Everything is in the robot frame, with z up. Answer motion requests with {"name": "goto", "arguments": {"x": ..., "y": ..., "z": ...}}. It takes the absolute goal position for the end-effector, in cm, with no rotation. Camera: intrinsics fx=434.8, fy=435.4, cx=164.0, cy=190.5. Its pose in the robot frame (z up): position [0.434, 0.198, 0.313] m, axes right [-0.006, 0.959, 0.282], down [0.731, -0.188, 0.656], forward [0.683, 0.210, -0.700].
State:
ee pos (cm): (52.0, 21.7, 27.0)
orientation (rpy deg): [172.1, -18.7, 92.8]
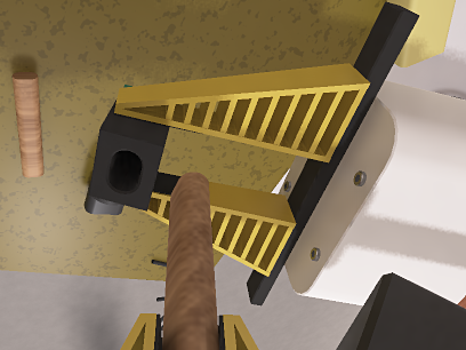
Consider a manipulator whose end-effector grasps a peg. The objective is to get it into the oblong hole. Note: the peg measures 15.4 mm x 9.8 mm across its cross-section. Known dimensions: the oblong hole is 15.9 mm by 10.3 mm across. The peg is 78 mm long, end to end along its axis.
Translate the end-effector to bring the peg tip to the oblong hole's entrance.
{"name": "goto", "arguments": {"x": 51.8, "y": 19.9, "z": 25.7}}
